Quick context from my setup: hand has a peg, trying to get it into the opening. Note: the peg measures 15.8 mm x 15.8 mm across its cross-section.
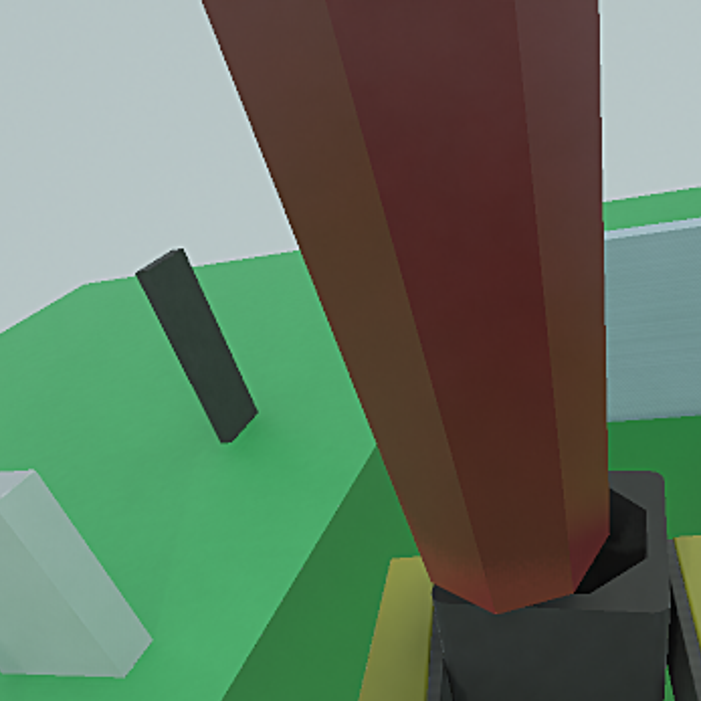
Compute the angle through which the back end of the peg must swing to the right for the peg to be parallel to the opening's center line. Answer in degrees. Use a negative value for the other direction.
3

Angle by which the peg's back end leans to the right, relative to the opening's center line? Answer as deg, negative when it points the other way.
-3

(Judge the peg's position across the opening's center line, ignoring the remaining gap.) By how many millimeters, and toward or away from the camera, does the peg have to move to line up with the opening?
3 mm away from the camera.

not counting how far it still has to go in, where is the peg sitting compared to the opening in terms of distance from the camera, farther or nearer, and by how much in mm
nearer, 3 mm

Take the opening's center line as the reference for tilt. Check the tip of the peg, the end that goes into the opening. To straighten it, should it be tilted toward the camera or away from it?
Toward the camera

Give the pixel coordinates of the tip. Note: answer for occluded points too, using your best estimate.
(512, 534)

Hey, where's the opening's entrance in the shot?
(556, 530)

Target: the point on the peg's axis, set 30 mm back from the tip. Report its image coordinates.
(453, 239)

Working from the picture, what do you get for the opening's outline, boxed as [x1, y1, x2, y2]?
[465, 479, 647, 593]

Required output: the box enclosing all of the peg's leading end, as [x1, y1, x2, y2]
[434, 471, 594, 605]

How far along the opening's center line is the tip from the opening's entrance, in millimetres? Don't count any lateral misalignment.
3 mm

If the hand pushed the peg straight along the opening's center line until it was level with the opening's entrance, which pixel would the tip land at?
(515, 556)

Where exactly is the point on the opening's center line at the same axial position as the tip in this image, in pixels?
(555, 508)

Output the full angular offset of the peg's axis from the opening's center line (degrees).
17°
